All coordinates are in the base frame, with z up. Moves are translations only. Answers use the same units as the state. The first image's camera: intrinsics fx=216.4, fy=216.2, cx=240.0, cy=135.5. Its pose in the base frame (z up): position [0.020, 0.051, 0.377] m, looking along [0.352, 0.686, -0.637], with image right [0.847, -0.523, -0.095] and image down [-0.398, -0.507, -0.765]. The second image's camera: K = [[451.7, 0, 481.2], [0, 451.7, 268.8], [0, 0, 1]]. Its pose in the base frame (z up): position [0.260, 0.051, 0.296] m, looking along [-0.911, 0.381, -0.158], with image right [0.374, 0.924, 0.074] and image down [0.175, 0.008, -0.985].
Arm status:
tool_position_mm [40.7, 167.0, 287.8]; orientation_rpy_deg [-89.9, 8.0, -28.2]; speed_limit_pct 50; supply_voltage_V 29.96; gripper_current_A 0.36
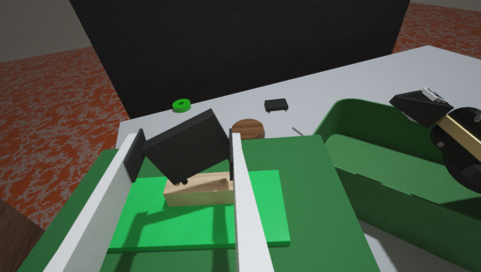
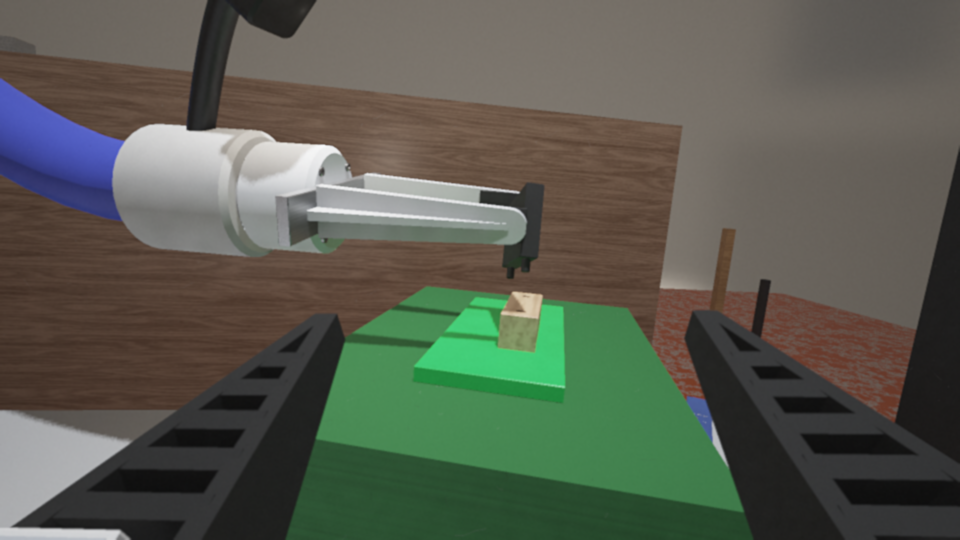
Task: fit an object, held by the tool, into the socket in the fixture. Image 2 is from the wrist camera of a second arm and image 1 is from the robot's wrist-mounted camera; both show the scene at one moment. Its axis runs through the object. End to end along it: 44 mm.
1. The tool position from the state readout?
[40.7, 167.0, 287.8]
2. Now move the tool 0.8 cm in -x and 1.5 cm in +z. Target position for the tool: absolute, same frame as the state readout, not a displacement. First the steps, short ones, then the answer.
Now at [40.7, 167.0, 287.8]
Move by [-8.0, 0.0, 15.0]
x: 40.7 - 8.0 = 32.7
y: 167.0 + 0.0 = 167.0
z: 287.8 + 15.0 = 302.8
=> [32.7, 167.0, 302.8]
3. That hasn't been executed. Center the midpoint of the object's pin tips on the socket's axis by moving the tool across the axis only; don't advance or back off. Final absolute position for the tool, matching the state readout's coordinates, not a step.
[33.7, 176.5, 287.8]
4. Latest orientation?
[-89.9, 8.0, -28.2]
